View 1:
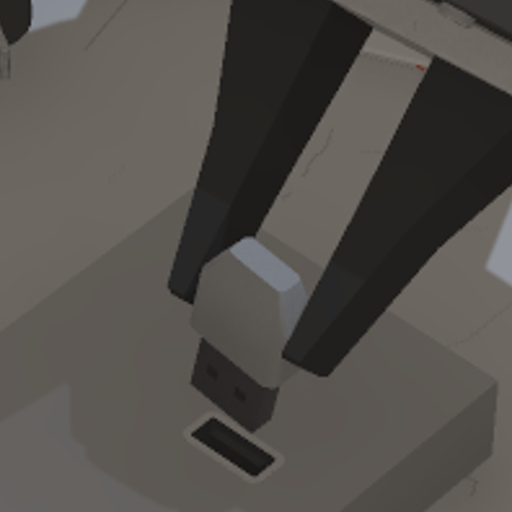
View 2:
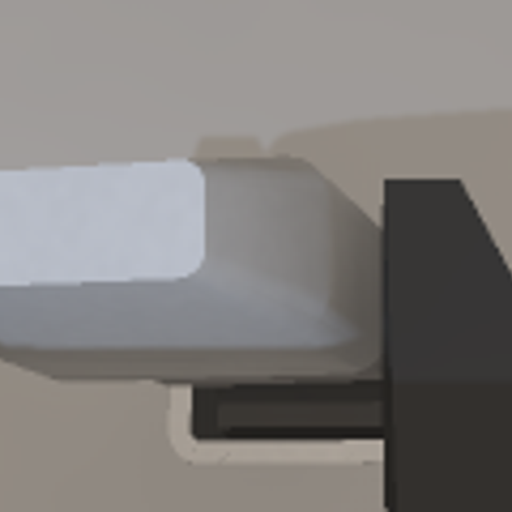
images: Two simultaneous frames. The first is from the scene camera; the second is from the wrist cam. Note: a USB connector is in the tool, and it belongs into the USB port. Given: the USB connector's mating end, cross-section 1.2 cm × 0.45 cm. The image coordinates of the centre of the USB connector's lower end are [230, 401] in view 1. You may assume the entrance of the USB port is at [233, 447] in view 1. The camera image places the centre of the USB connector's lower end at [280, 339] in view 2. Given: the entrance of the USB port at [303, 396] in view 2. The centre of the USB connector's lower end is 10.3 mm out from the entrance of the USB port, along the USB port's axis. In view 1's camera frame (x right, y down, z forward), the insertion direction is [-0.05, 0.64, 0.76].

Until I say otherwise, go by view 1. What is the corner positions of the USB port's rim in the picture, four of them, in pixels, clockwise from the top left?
[189, 434], [212, 416], [277, 459], [254, 478]
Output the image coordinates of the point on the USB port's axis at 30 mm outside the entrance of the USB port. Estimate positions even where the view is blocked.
[237, 296]
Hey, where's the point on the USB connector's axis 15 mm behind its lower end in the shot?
[247, 332]
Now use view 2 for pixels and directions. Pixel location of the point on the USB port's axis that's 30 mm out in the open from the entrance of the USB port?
[237, 275]
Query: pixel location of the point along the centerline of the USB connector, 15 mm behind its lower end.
[190, 289]
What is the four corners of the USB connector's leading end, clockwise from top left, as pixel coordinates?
[166, 300], [396, 289], [397, 379], [165, 387]
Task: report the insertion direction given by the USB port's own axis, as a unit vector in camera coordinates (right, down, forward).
[0.11, 0.33, 0.94]
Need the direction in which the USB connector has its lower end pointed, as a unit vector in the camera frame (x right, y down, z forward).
[0.27, 0.28, 0.92]
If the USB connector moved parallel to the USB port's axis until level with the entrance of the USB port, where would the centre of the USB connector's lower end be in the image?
[299, 375]
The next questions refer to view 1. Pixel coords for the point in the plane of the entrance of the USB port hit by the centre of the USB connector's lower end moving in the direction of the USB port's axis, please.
[229, 452]
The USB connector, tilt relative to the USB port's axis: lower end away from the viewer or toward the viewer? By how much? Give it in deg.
4 degrees away
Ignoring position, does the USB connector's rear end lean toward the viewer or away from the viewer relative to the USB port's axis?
Toward
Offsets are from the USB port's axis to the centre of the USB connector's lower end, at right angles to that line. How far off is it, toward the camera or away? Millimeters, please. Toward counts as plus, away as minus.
+1.0 mm
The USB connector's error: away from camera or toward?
Toward the camera.
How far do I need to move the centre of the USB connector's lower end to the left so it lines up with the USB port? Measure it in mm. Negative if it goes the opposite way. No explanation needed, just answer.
-0.6
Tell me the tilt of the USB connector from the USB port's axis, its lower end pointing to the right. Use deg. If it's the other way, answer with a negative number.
-8
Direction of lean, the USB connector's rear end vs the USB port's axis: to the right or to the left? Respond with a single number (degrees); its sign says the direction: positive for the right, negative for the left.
8
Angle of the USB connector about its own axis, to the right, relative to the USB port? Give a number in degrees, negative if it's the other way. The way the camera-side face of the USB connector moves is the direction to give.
0
